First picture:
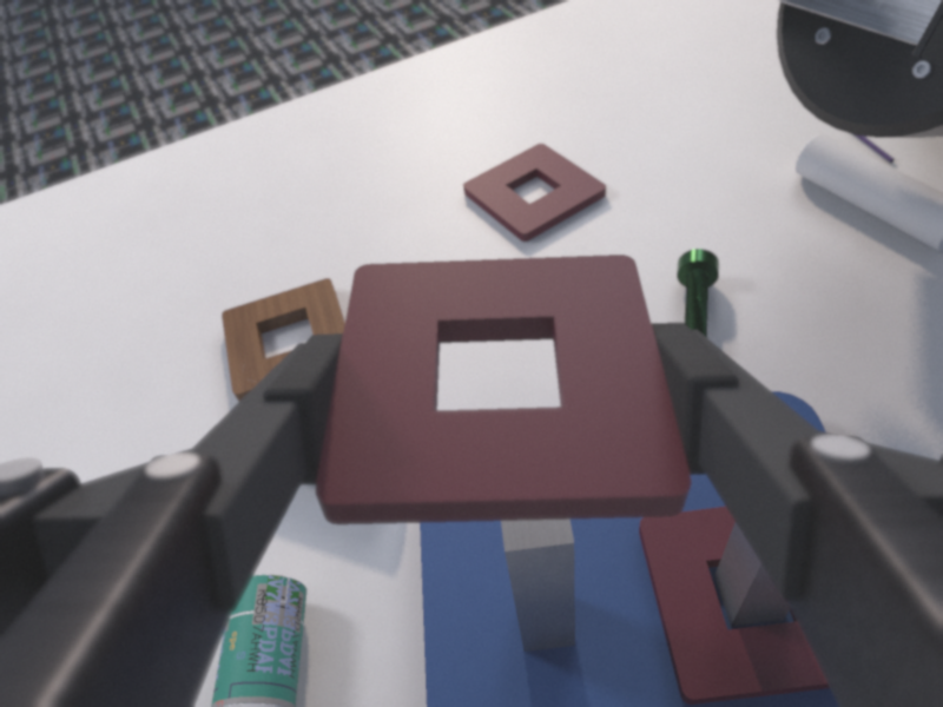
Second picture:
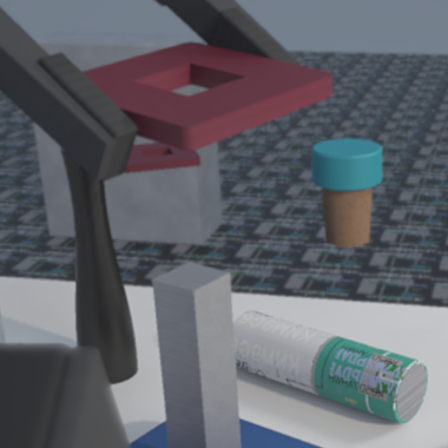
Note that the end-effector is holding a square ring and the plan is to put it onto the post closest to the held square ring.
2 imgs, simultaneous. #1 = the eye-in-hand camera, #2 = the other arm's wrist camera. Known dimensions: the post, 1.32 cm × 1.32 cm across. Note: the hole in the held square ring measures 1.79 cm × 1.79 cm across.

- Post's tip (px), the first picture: (534, 515)
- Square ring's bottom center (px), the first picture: (497, 384)
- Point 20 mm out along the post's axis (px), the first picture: (529, 462)
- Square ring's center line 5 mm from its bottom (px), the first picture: (497, 361)
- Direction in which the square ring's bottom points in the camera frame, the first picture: [0.05, 0.69, 0.72]
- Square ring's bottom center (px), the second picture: (191, 101)
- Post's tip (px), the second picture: (191, 276)
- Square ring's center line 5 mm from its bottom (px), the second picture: (189, 79)
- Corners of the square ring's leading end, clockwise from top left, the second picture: (40, 106), (191, 61), (335, 95), (189, 153)
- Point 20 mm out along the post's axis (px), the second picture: (184, 196)
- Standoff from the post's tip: 41.9 mm
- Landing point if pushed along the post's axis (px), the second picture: (203, 272)
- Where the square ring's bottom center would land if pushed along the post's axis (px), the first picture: (516, 512)
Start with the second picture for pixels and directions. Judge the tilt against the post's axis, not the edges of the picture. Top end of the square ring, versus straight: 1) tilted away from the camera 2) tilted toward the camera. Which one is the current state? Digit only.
2
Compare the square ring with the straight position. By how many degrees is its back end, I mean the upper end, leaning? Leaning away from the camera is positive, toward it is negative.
-5.6°
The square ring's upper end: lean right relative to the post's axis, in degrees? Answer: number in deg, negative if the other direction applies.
-0.2
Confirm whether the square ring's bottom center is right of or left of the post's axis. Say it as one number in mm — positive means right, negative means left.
3.1
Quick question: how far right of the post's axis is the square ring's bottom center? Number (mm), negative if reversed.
3.1
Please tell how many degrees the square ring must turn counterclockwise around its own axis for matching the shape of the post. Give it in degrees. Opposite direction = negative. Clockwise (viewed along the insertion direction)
4.4
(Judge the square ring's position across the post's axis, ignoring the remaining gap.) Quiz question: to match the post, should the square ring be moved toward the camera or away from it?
Toward it
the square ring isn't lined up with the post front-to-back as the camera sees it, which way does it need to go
forward, toward the camera
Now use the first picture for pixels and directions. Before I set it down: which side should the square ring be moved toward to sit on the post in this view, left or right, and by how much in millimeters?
Right, 3.4 millimeters
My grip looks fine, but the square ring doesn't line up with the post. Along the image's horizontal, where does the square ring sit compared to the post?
To the left of it.
